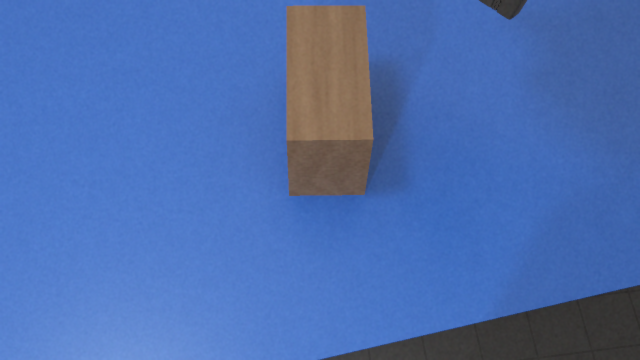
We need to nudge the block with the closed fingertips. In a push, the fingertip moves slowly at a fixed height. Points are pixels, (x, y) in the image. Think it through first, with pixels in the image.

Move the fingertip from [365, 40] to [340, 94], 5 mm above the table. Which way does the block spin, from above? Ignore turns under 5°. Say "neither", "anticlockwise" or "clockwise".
Center of mass: [326, 102]
The line of the push goes through the center of mass.
That leaves almost no lever to turn it.
Answer: neither
